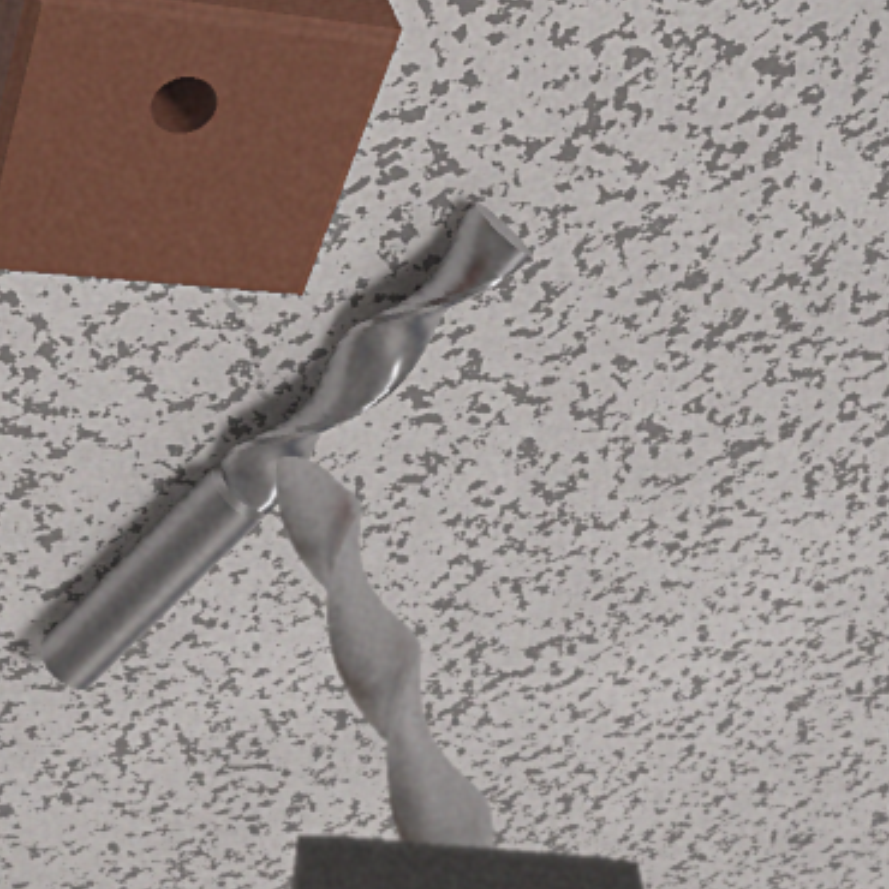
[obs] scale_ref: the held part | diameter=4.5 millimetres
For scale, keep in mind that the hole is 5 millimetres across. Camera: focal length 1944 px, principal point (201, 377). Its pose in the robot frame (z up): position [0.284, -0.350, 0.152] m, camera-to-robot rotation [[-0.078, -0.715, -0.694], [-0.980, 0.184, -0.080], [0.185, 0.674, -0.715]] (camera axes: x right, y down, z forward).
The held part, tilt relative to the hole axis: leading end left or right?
Left

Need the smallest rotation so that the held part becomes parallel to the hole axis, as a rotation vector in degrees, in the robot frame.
[-2, -7, 0]

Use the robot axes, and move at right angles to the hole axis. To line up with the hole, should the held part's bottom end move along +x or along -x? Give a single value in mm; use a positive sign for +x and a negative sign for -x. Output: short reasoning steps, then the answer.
Move right ≈ -0.4 mm, along [0.16, -0.99, 0.00]
Move farther from the camera ≈ 1.6 mm, along [-0.99, -0.16, 0.00]
x: -0.4 × 0.16 + 1.6 × -0.99 = -1.6 mm
Final answer: -1.6

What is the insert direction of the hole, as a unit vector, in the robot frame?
[0.00, 0.00, -1.00]

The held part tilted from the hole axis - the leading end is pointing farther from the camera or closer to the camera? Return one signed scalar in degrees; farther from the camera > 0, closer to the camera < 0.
+7

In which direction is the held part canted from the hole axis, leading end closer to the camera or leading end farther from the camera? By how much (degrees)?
Farther, 7°

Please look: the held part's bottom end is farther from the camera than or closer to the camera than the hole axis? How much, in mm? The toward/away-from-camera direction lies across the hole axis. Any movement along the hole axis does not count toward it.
Closer, 1.6 mm

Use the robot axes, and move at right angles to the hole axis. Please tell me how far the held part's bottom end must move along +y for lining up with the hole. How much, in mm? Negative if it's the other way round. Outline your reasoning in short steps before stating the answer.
Move right ≈ -0.4 mm, along [0.16, -0.99, 0.00]
Move farther from the camera ≈ 1.6 mm, along [-0.99, -0.16, 0.00]
y: -0.4 × -0.99 + 1.6 × -0.16 = 0.1 mm
Final answer: +0.1
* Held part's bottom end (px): (306, 476)
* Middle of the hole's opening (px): (183, 105)
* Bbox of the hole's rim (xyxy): [150, 76, 217, 133]
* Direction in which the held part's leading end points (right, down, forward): [-0.20, -0.58, 0.79]
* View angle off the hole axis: 37°
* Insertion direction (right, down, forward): [-0.19, -0.67, 0.72]
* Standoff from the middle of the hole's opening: 39.5 mm
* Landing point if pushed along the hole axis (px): (183, 86)
